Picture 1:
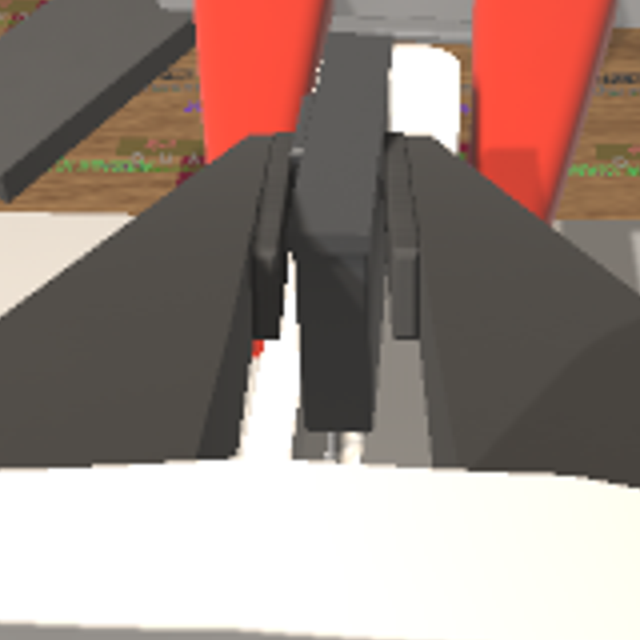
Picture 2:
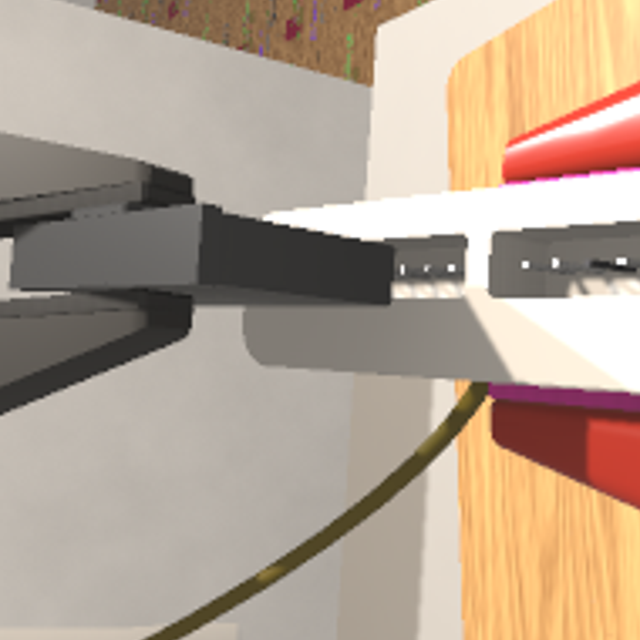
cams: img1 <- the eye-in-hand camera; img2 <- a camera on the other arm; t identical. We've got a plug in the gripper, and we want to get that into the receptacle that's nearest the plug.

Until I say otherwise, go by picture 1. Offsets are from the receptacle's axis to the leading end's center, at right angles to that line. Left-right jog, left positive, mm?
1.6 mm
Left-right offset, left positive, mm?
-1.6 mm
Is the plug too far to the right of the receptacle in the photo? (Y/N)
Y
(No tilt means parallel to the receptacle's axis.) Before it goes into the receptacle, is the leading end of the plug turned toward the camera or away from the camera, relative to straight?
toward
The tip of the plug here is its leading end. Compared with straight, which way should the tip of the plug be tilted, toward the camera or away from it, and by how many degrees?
Away from the camera, 2°
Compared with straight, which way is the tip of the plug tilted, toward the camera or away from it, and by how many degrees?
Toward the camera, 2°
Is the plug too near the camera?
Yes
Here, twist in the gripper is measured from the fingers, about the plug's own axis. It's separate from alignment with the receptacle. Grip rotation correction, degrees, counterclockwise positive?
+4°
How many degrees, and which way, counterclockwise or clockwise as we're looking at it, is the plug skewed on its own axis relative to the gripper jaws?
4 degrees clockwise
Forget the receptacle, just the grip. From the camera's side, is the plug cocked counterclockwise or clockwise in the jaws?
clockwise
